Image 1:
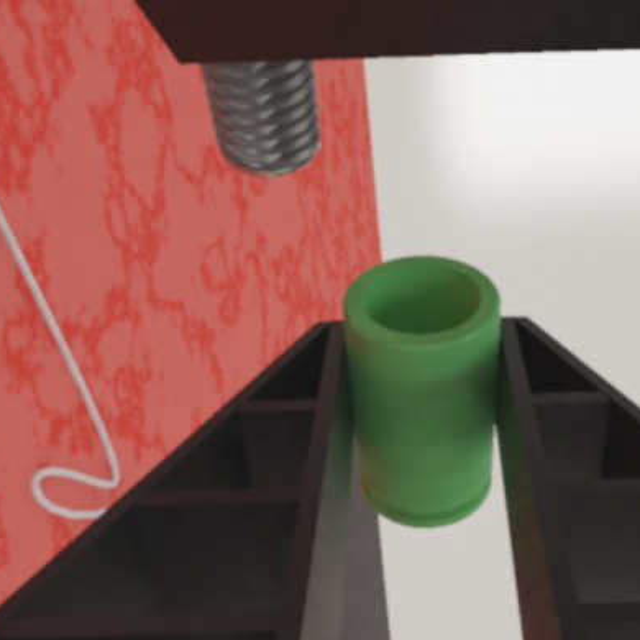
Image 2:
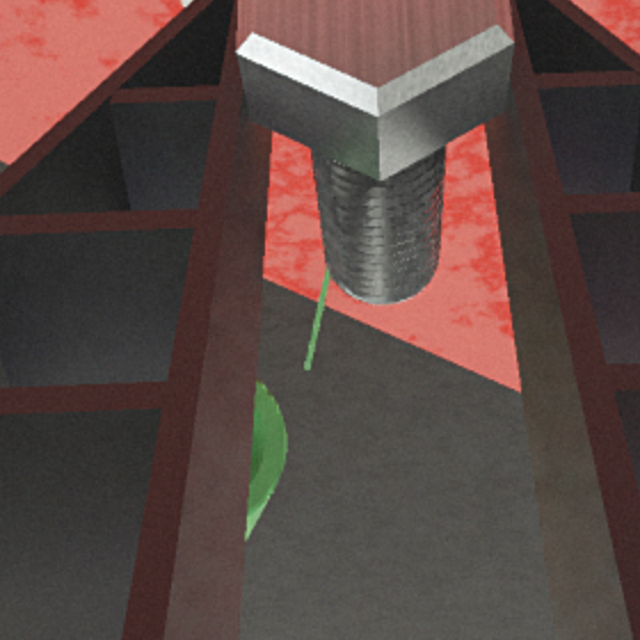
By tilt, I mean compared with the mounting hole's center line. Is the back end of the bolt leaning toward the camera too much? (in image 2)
Yes
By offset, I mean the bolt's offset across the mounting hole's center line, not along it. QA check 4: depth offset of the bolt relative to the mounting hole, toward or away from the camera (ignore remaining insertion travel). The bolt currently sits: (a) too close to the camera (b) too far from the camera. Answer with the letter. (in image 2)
b
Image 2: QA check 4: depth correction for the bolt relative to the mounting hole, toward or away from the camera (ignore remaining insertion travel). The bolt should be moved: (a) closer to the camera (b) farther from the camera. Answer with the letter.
a
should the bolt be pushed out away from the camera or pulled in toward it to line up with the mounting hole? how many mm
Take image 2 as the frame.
pulled in toward the camera, 21.5 mm
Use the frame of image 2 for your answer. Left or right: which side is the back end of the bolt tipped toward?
Left
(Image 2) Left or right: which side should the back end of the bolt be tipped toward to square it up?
Right
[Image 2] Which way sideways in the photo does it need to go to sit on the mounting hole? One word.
left
